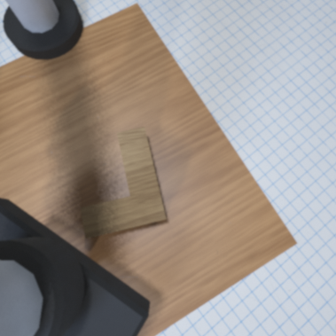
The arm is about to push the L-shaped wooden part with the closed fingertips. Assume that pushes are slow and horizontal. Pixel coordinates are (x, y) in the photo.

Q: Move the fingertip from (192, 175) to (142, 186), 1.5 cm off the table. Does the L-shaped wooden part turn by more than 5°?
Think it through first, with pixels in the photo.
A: In the photo, it goes mostly left.
The center of mass is at (131, 189).
The push's line passes through the center of mass.
Pushing left, through the center of mass, slides it with almost no turn.
Answer: No
